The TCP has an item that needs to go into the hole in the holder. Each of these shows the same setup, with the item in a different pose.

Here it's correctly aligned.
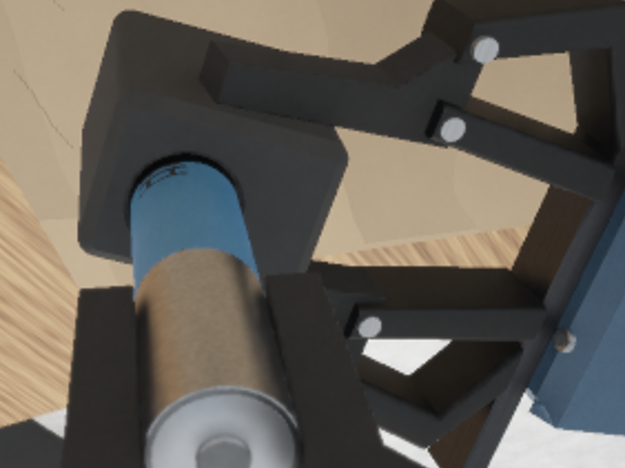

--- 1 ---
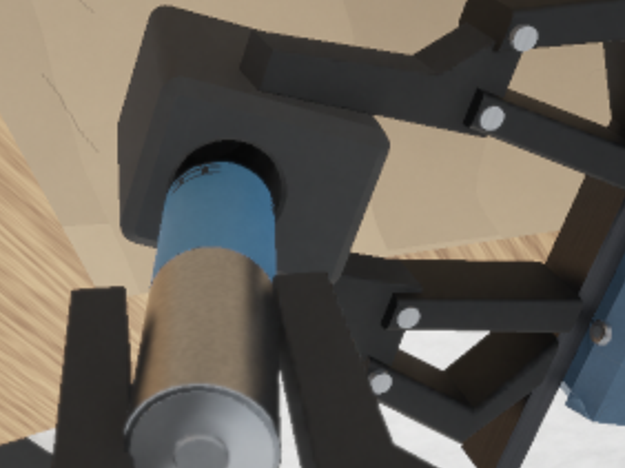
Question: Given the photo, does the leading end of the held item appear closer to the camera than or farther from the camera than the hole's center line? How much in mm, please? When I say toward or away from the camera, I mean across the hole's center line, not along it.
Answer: Farther, 1.1 mm

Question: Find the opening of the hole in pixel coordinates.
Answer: (226, 193)

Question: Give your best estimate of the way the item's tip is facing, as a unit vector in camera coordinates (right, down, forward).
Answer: [0.09, -0.39, 0.92]

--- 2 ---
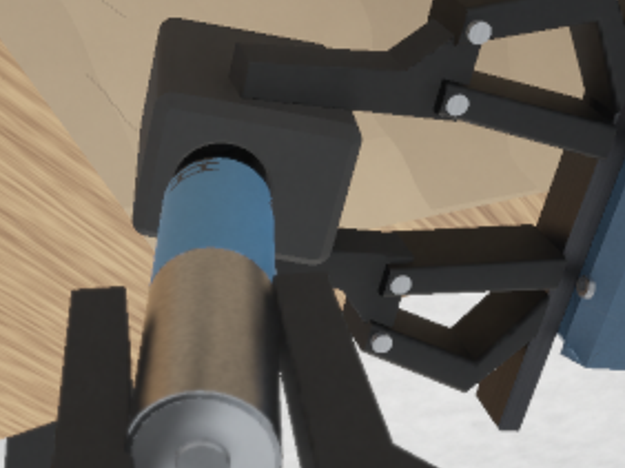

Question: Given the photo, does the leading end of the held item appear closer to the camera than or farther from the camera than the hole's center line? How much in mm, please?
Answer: Closer, 10.7 mm

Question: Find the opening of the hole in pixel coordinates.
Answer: (220, 189)

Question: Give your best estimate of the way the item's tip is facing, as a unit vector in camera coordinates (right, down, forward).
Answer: [0.08, -0.41, 0.91]

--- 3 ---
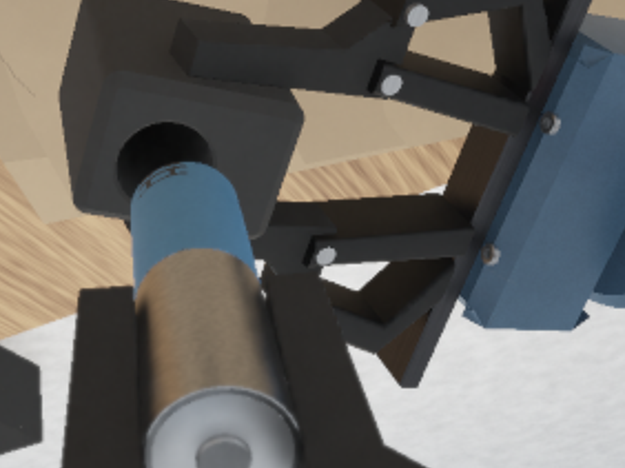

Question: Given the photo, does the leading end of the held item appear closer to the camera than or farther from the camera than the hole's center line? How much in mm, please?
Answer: Closer, 7.6 mm

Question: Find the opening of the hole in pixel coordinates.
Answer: (165, 168)

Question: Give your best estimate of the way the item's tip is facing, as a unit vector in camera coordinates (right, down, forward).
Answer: [-0.04, -0.39, 0.92]
